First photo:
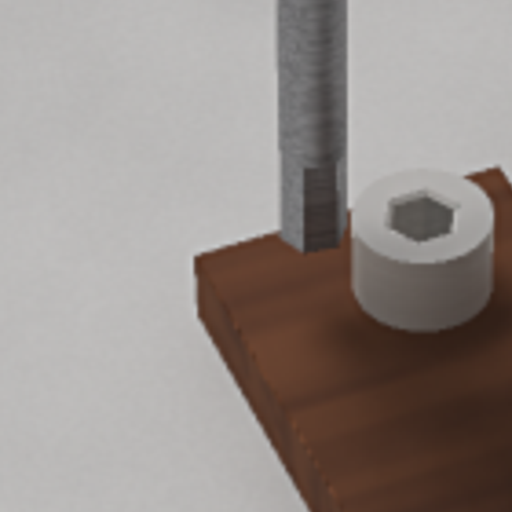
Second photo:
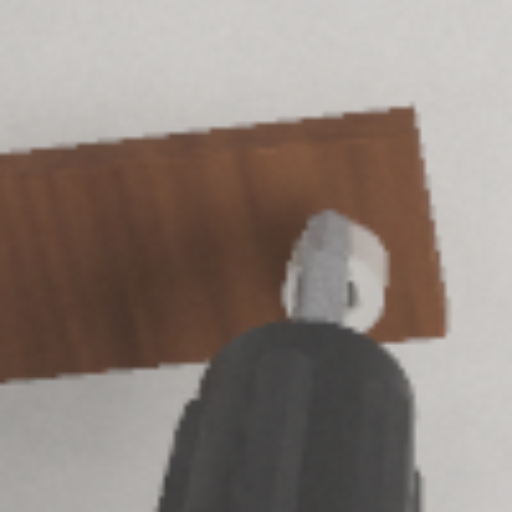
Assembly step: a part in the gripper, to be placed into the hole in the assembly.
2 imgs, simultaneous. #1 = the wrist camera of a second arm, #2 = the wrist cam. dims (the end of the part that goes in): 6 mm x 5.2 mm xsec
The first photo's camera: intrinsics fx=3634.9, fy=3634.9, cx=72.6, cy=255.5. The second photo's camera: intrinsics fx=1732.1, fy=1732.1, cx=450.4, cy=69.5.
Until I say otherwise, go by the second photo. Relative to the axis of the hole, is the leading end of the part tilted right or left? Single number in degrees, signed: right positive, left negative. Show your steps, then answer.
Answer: Leading end at (330, 228)
50 mm back along its center line: (295, 497)
If it were straight, that would be at (280, 486)
The difference has a component of 16.6 px right
At about 10.38 px/mm, that's 16.6 / 10.38 = 1.6 mm
Its tail end leans asin(1.6 / 50) = 2° that way, so its leading end points left
So: -2
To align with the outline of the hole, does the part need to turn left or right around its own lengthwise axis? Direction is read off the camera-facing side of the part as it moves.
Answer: left
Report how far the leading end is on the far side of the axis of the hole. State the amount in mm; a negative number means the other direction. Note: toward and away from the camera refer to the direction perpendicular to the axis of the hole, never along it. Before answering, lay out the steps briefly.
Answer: The second photo: leading end at (330, 228), hole at (333, 297)
The first photo: leading end at (313, 235), hole at (422, 215)
Let g be the gap along the axis, d the offset away from the second photo's camera, and s the offset to the right in the second photo
s ≈ -2.0 mm
In the second photo it looks -8.1 mm out along the axis: 0.53 g + 0.84 d + 0.01 s = -8.1
In the first photo it looks -1.7 mm out along the axis: 0.74 g + 0.06 d + 0.67 s = -1.7
Solving: g = 0.3 mm, d = -9.8 mm
So: -9.8
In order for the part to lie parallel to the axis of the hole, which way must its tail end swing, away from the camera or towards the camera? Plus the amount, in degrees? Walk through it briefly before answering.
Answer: If it were straight, the part would be seen about 30° from end-on
It's seen about 31° from end-on
Its tail end leans 31 - 30 = 1° away from the camera, so its leading end points towards the camera
So: towards, 1 deg
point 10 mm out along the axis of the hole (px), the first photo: (421, 129)
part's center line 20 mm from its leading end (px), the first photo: (312, 54)
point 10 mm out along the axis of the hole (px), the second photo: (325, 341)
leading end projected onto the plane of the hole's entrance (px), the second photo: (330, 227)
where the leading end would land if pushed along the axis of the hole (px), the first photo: (313, 237)
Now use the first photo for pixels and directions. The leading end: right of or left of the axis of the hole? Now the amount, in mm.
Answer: left, 9.6 mm
